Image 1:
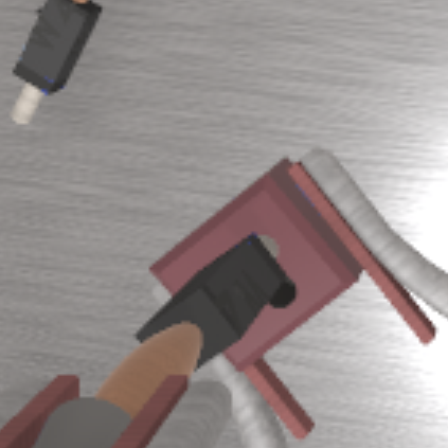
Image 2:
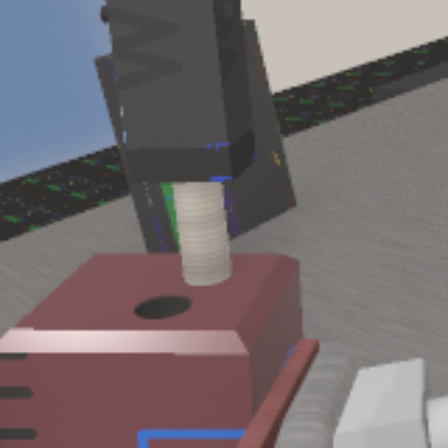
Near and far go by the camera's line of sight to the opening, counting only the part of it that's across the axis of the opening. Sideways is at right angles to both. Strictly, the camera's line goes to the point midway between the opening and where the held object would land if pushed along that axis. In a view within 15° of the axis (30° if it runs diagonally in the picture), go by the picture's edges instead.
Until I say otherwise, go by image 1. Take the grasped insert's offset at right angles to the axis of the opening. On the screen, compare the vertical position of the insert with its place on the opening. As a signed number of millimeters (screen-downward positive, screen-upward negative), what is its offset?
-6.6 mm
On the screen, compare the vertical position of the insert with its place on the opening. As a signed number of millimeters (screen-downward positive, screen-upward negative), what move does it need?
+6.6 mm
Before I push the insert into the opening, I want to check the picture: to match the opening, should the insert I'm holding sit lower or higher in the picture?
lower
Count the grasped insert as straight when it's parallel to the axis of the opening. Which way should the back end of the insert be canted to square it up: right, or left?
It should be canted right.
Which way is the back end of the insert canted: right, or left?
It's canted left.
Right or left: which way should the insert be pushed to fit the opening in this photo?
It should be pushed to the right.
